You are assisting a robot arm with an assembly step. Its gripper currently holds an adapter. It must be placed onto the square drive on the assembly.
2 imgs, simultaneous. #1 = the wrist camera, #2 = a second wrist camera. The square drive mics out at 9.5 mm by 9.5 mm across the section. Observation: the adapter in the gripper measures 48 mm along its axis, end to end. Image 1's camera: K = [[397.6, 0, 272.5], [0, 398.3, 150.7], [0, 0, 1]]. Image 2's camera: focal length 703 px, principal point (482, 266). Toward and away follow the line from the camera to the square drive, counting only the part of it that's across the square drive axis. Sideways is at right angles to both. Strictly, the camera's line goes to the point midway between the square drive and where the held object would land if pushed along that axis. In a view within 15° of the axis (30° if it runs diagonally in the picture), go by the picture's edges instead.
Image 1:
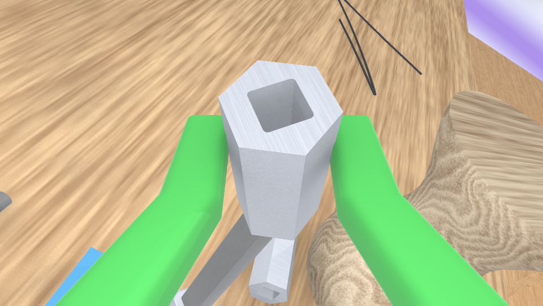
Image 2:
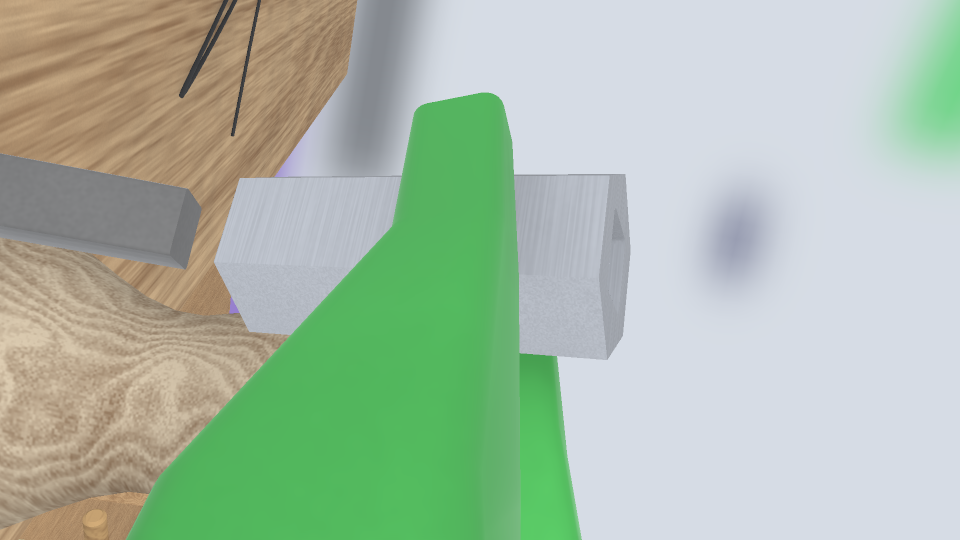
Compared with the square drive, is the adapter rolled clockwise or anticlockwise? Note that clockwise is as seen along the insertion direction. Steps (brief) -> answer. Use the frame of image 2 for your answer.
Across its leading end, its midline runs from (248, 326) to (289, 181)
Matched to the square drive, that would run from (253, 328) to (285, 177)
So it's rolled about 6° clockwise
Answer: Clockwise
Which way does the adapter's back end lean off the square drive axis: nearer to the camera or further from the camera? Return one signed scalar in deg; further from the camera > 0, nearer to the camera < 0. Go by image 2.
-27
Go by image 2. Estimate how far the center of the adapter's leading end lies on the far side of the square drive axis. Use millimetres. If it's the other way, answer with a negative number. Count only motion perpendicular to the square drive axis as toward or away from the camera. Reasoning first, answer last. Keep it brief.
Image 2: leading end at (270, 250), square drive at (186, 230)
Image 1: leading end at (277, 204), square drive at (262, 220)
Let g be the gap along the axis, d the offset away from image 2's camera, and s the offset downward in image 2
s ≈ 0.8 mm
In image 2 it looks 11.0 mm out along the axis: 0.96 g + 0.26 d = 11.0
In image 1 it looks 6.4 mm out along the axis: 0.64 g + 0.74 d - 0.2 s = 6.4
Solving: g = 11.8 mm, d = -1.4 mm
Answer: -1.4
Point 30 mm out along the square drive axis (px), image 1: (308, 163)
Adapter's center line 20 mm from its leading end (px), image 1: (278, 172)
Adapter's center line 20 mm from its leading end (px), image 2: (400, 255)
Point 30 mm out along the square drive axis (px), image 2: (400, 268)
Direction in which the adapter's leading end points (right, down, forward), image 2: [-0.94, -0.04, 0.33]
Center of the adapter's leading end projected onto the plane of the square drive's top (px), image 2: (182, 235)
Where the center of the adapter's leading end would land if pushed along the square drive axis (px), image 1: (260, 224)
